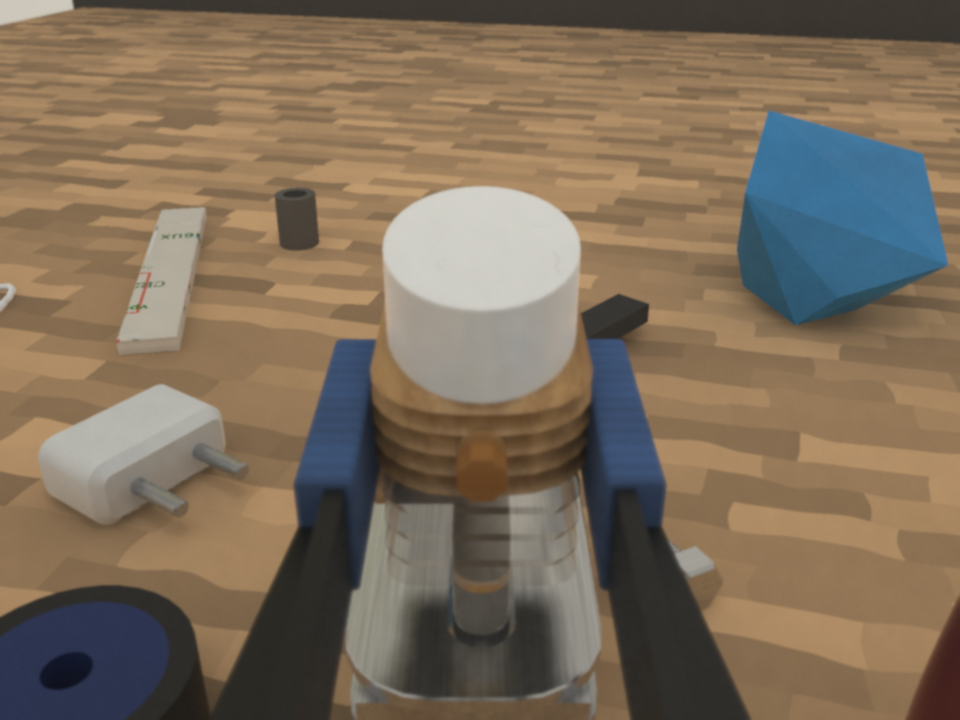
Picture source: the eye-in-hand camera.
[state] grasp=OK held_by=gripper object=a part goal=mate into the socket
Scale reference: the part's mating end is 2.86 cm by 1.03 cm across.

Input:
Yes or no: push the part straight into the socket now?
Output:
Yes. It's lined up and straight, so slide it straight in.
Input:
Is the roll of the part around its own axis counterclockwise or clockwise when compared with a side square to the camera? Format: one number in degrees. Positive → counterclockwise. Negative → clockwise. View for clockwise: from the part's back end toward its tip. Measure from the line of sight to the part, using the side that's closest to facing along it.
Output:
0
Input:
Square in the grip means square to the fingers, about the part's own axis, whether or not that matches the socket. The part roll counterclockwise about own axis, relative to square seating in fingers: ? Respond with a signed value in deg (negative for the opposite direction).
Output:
0
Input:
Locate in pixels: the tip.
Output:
[481, 584]
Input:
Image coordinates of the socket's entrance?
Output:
[481, 588]
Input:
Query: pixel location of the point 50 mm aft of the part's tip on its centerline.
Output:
[481, 356]
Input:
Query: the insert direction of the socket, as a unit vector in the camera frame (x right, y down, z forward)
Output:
[0.00, 0.88, 0.47]
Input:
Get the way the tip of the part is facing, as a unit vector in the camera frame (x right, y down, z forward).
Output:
[0.00, 0.88, 0.47]
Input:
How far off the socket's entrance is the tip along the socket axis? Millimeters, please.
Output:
1 mm
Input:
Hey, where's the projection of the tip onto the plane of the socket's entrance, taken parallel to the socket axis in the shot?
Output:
[481, 588]
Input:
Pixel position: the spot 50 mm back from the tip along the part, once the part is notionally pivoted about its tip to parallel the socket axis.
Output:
[481, 356]
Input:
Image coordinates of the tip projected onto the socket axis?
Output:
[481, 584]
